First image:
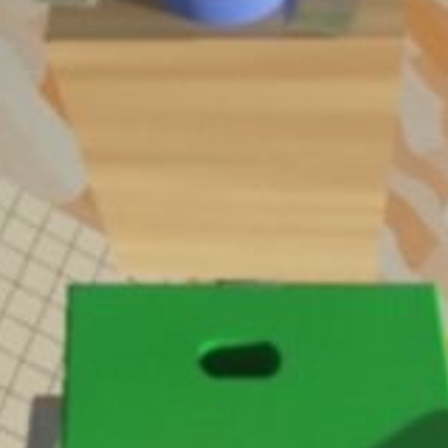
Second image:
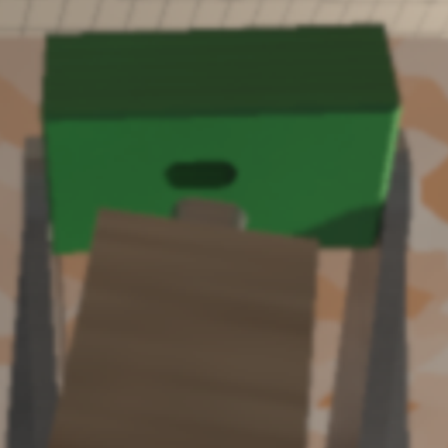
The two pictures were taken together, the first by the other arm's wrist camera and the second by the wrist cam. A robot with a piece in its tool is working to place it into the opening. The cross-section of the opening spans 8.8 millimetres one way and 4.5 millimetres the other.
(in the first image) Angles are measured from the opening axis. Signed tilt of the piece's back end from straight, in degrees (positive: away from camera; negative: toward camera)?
-2°
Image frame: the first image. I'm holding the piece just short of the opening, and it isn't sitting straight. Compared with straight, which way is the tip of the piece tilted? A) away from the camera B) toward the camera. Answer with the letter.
A
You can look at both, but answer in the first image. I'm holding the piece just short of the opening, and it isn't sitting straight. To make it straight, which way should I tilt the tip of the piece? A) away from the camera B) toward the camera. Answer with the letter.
B
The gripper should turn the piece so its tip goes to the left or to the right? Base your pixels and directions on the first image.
So the tip goes to the left.
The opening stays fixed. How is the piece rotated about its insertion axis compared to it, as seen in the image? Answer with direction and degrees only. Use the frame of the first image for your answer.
clockwise 6 degrees
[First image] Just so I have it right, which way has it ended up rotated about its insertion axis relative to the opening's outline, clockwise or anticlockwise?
Clockwise
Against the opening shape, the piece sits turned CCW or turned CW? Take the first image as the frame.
CW
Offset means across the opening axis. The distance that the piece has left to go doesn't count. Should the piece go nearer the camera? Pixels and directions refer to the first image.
Yes
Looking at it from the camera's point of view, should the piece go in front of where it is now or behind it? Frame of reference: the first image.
front
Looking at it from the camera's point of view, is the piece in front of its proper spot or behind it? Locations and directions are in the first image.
behind
